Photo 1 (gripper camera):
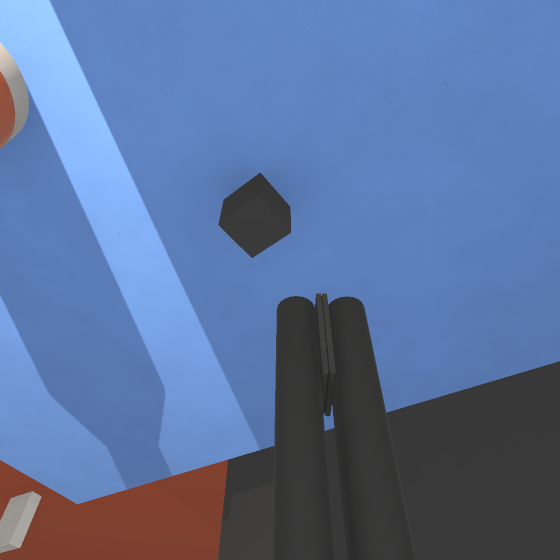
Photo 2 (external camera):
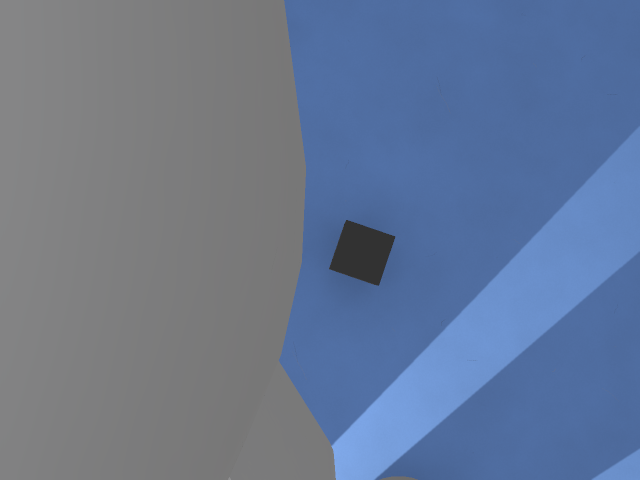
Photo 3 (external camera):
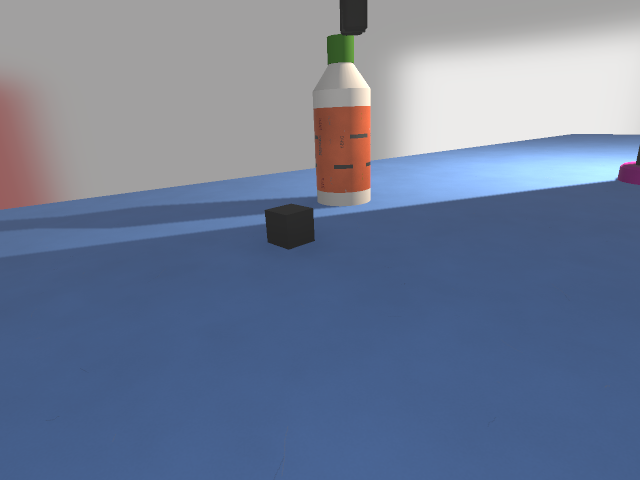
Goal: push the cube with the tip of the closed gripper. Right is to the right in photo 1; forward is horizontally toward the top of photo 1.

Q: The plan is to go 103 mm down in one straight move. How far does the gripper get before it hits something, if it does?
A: All the way
